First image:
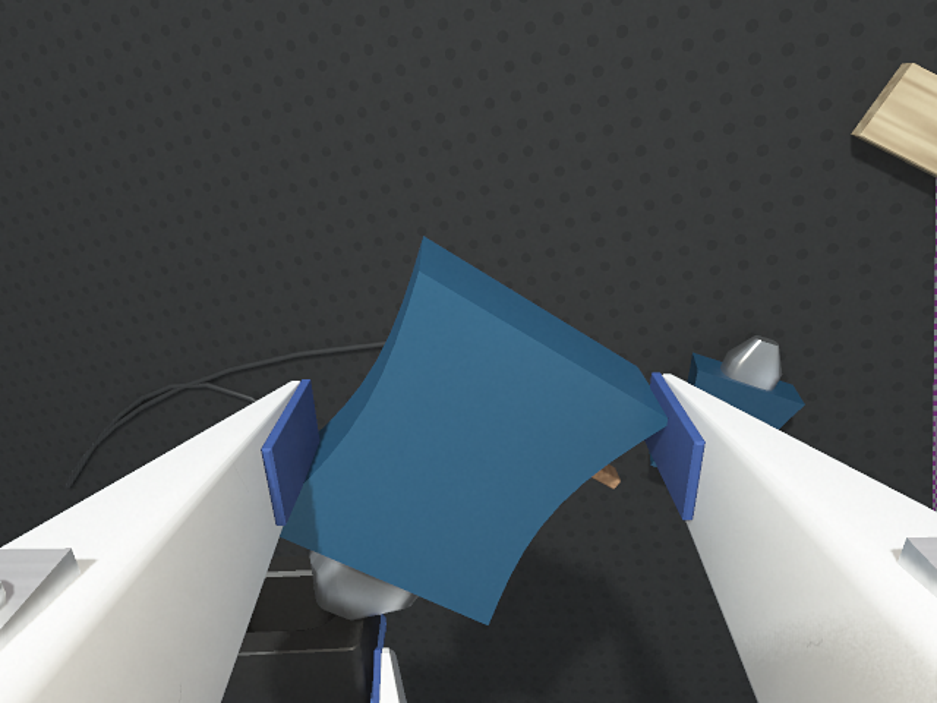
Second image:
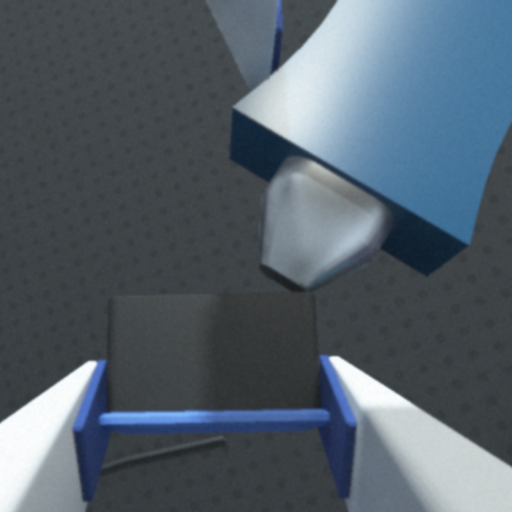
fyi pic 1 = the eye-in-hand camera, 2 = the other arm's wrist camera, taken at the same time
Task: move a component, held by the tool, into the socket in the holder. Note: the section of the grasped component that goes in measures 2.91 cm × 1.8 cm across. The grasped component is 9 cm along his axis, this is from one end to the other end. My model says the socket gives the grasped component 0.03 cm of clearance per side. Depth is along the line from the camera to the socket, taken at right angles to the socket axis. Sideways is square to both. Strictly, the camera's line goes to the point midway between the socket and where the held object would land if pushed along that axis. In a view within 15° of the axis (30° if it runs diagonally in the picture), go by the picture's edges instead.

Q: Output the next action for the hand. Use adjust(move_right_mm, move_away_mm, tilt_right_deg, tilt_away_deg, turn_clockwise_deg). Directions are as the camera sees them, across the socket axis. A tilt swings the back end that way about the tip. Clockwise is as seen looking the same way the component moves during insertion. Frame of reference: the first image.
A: adjust(-13.0, 11.9, -32, 14, 1)
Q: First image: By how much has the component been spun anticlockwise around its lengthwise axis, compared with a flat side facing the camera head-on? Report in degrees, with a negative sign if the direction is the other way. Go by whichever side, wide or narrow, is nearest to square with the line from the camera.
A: 21
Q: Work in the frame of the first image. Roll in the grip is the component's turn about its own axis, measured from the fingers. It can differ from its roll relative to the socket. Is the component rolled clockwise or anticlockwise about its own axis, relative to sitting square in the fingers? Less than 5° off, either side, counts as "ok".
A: ok
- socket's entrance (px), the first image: (284, 599)
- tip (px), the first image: (338, 602)
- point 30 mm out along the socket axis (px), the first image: (266, 509)
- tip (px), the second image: (282, 280)
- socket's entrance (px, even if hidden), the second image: (211, 312)
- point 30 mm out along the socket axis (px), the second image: (209, 195)
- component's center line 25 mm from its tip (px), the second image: (339, 192)
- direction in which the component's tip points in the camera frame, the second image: [-0.55, 0.83, -0.13]
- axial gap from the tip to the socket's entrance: 5.5 mm
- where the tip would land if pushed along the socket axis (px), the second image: (283, 303)
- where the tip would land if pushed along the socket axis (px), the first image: (341, 617)
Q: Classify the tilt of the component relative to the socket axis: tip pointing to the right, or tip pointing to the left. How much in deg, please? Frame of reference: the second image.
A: left, 34°
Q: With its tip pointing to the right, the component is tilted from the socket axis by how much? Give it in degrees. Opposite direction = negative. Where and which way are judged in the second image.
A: -34
